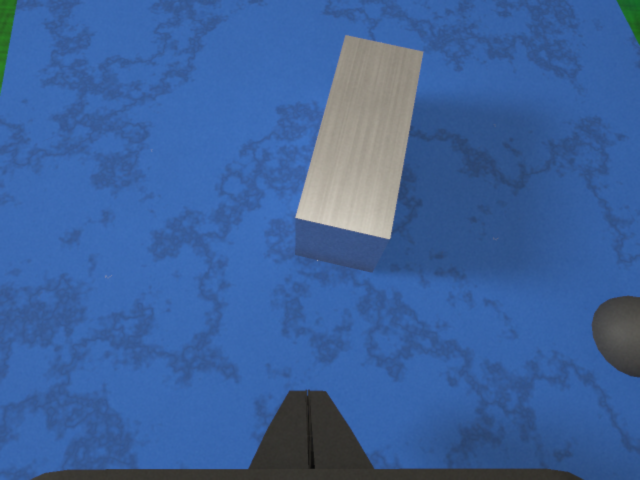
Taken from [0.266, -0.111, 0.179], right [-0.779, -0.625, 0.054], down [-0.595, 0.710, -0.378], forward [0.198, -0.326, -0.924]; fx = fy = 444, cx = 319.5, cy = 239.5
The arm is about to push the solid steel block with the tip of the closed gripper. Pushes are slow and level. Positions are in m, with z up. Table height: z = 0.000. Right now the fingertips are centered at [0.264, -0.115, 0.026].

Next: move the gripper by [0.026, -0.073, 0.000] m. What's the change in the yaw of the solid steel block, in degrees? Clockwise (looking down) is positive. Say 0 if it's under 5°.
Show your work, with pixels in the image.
The push goes from [306, 414] to [376, 211].
In the image, it goes mostly up.
The center of mass is at [358, 153]. Projected to the push's height, it's at [361, 144].
The push's line passes right of the center of mass.
Pushing up, right of the center of mass, turns it counterclockwise.
Answer: -10
